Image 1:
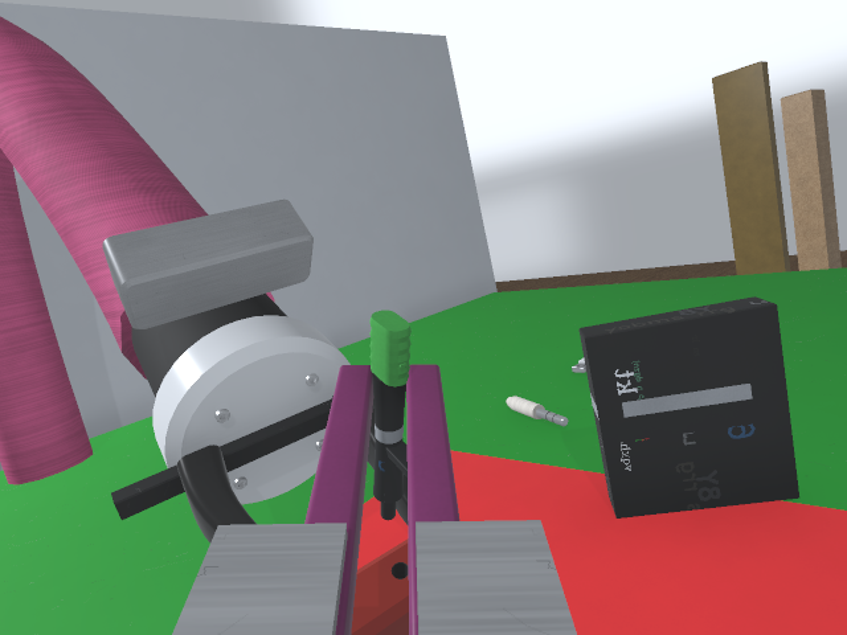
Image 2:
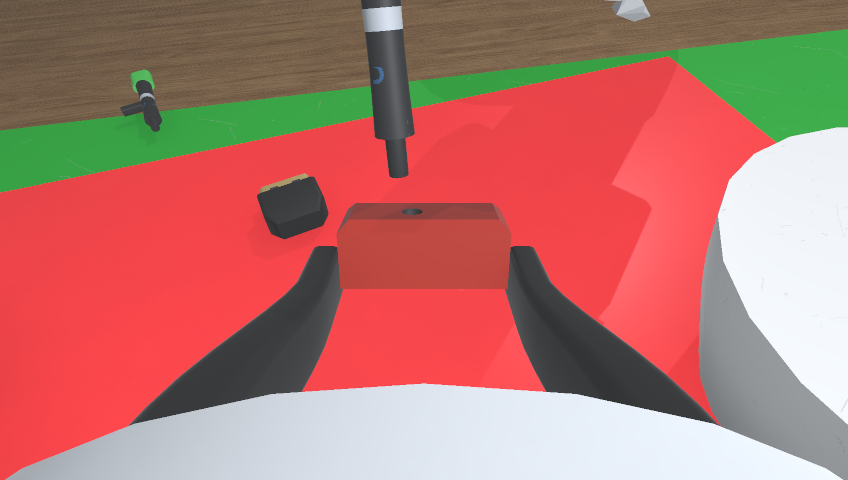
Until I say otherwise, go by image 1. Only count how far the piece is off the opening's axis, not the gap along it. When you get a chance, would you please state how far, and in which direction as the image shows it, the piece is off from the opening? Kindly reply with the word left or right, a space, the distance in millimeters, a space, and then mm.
left 3 mm
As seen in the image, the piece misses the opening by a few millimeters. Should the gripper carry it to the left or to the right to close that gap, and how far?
To the right, 3 mm
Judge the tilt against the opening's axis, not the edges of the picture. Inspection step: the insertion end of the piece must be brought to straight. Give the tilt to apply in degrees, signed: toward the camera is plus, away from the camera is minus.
-5.9°
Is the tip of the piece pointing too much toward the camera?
Yes
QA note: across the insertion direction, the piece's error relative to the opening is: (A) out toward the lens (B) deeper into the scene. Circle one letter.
B
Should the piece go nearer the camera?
Yes
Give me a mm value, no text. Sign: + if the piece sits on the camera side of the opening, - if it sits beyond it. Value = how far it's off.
-9
